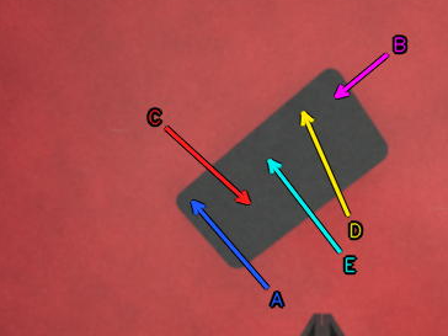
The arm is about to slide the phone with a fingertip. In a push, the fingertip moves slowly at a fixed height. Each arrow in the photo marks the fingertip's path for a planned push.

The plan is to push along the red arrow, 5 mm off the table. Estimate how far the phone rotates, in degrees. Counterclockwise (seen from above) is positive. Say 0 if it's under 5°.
22
